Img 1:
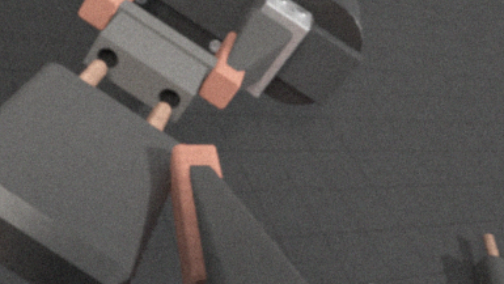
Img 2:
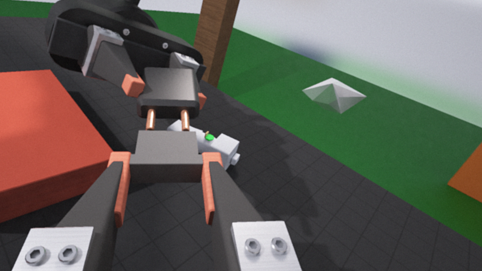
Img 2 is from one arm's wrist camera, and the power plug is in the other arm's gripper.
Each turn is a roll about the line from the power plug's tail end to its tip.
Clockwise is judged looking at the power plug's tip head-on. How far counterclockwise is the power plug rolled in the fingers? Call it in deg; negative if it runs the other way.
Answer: 26
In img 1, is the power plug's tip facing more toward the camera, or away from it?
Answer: Away
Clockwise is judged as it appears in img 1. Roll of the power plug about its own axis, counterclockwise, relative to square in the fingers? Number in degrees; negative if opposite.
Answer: -26
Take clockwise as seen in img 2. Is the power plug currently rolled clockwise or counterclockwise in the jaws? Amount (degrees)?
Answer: Counterclockwise, 26 degrees
